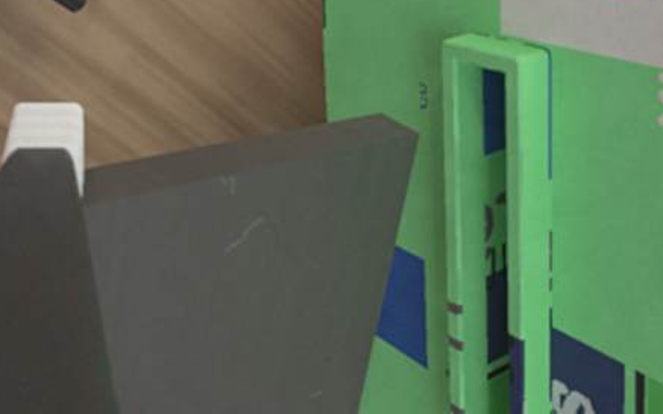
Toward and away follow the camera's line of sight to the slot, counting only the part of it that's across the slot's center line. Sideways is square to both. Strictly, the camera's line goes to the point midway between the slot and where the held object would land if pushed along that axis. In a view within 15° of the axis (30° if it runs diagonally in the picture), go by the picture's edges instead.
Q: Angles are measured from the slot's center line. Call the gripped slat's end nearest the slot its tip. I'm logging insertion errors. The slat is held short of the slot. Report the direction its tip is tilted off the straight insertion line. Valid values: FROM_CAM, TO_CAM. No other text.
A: FROM_CAM

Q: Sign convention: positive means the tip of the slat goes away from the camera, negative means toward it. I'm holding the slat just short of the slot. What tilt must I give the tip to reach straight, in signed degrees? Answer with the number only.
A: -8

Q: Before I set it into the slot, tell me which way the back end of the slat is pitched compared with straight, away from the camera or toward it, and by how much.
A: Toward the camera by 8°

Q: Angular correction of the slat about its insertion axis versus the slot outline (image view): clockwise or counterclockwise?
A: counterclockwise

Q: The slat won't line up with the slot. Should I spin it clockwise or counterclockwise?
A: Spin it 10° counterclockwise.

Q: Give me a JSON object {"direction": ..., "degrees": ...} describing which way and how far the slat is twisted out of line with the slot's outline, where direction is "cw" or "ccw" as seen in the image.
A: {"direction": "cw", "degrees": 10}

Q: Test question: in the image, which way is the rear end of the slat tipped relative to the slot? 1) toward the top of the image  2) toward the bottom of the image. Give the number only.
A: 1

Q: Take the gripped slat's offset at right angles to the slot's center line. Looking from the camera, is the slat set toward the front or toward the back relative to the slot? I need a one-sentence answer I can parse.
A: It is set toward the back.

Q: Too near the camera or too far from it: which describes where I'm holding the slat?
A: Too far from it.
